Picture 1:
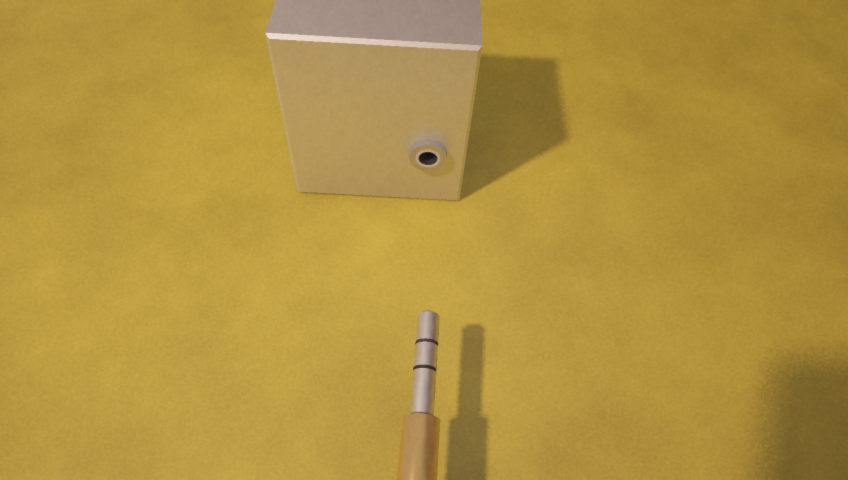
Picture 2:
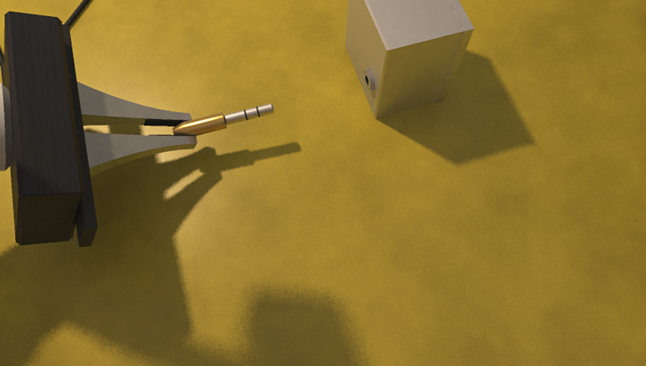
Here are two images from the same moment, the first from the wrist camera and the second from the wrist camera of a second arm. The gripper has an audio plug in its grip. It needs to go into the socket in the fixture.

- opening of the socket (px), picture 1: (427,158)
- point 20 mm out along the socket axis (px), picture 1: (426,203)

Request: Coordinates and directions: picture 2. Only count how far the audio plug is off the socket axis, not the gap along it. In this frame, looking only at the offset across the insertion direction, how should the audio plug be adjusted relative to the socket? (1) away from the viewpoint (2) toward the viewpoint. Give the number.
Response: 1

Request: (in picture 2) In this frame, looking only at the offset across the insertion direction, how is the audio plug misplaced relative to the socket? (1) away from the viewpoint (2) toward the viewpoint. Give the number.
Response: 2
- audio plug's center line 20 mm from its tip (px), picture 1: (424,381)
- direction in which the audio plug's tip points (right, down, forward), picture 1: [0.07, -0.83, 0.55]
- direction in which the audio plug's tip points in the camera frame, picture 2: [0.96, -0.26, 0.07]
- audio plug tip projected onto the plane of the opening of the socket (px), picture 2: (368,83)

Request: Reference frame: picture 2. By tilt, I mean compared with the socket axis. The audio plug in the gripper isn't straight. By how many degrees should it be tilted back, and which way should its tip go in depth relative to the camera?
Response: 3°, tip away from the camera

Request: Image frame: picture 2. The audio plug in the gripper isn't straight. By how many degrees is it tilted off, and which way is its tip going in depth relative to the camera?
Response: 3°, tip toward the camera
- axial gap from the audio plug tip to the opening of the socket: 60.5 mm
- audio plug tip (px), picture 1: (428,313)
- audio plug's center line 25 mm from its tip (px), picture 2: (232,118)
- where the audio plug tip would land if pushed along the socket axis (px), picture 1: (433,159)
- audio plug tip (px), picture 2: (273,107)
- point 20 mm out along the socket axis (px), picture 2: (336,88)
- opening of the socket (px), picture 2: (367,80)
